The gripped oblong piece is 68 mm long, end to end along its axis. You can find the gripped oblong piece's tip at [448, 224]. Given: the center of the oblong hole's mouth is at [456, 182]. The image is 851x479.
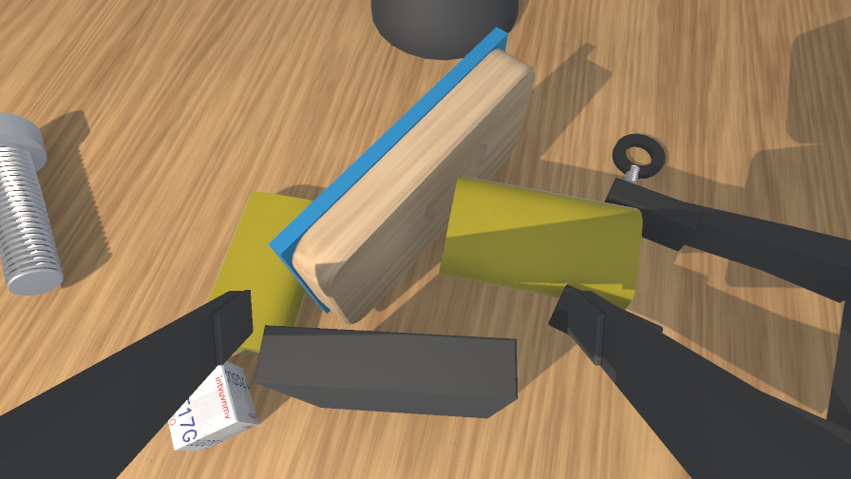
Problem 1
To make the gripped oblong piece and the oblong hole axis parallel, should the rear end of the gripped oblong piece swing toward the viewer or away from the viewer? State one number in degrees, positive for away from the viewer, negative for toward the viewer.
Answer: -17
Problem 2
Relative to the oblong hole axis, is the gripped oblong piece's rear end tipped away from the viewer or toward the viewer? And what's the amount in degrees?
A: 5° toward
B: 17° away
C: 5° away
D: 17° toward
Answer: B
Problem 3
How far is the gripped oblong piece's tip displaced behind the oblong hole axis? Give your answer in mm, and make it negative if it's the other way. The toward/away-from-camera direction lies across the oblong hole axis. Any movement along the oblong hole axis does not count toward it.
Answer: -7.6
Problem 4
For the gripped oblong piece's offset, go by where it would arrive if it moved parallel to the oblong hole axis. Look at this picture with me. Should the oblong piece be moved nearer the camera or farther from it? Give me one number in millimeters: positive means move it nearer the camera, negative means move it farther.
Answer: -7.6 mm
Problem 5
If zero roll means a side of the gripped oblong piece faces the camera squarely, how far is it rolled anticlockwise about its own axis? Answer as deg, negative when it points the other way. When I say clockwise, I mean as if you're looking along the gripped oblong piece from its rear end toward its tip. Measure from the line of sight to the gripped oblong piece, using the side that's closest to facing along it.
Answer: -14
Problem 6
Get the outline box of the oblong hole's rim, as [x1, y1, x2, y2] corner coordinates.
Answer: [424, 144, 486, 220]
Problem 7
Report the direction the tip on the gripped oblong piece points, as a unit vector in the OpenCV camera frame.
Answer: [-0.98, -0.19, 0.05]
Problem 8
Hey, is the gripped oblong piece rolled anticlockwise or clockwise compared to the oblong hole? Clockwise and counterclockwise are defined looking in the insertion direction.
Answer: Anticlockwise
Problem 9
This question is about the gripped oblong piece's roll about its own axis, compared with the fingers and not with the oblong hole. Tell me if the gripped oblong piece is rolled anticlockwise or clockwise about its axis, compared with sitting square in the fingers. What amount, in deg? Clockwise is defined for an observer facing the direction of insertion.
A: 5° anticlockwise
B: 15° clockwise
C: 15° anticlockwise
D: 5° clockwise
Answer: C
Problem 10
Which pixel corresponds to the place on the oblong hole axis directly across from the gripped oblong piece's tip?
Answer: [475, 195]
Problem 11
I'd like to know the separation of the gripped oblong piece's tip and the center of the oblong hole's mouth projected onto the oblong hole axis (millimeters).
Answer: 9.5
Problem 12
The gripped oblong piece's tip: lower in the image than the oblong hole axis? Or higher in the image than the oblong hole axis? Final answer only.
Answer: Lower
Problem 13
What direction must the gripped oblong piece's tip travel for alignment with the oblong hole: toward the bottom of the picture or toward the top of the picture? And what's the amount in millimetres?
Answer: 15.1 mm up
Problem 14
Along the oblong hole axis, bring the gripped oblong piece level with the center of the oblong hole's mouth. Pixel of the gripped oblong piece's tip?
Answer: [429, 210]
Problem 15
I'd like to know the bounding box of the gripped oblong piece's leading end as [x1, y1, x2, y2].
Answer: [438, 175, 457, 274]
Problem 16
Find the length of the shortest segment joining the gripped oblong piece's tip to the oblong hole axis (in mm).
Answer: 16.9
